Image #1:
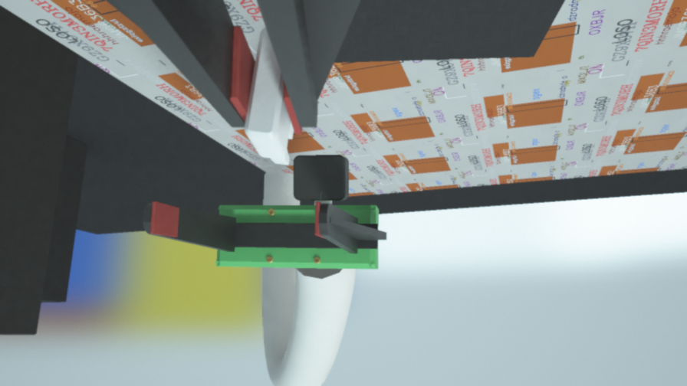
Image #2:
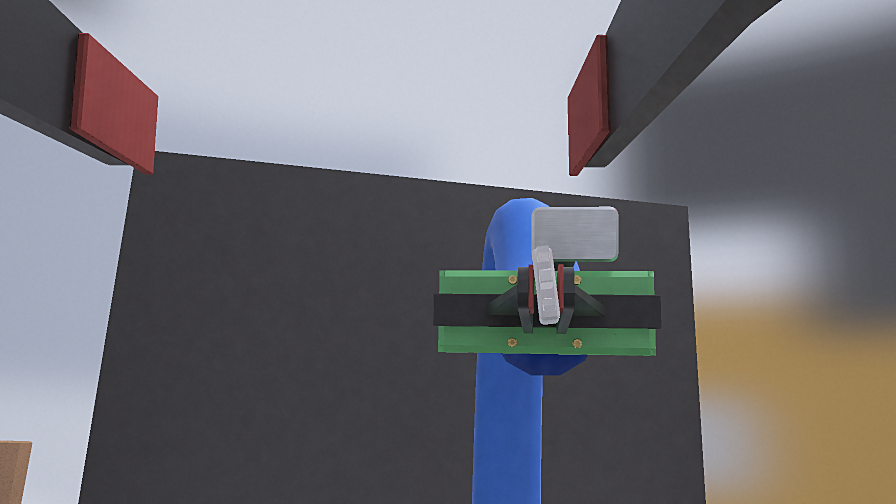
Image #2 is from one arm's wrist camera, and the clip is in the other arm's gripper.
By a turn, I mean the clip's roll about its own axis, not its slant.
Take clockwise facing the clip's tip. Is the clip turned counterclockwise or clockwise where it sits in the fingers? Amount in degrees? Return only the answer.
6.9° counterclockwise
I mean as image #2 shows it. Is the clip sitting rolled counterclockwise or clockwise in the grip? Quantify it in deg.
6.9° counterclockwise
